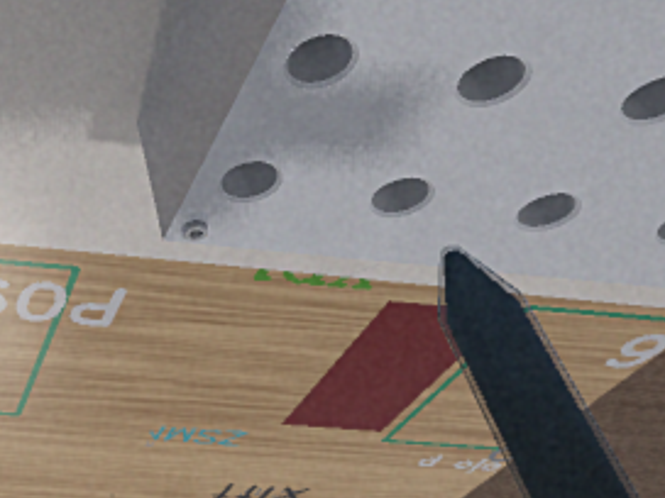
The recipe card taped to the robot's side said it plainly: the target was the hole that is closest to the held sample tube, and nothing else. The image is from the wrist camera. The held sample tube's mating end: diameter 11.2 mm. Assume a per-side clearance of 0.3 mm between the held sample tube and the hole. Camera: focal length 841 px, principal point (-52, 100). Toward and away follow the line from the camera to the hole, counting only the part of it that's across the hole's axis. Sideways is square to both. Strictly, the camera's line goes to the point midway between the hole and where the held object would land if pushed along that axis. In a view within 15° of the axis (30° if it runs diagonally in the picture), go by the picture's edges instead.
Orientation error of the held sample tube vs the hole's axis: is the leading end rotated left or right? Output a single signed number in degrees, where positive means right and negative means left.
0.1

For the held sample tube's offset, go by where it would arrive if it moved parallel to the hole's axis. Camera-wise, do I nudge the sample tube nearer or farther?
nearer

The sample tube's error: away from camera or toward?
Away from the camera.

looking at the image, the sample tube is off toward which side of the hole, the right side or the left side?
the right side

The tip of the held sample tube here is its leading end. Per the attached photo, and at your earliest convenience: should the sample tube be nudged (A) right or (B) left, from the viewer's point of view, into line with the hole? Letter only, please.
B
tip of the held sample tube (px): (450, 250)
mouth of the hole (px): (320, 62)
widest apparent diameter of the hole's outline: 69 px
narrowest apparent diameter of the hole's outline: 44 px
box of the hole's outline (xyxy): [288, 37, 354, 85]
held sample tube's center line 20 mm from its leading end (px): (515, 374)
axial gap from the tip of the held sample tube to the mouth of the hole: 42.6 mm
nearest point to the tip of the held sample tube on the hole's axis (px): (411, 249)
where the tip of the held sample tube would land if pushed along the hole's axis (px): (351, 63)
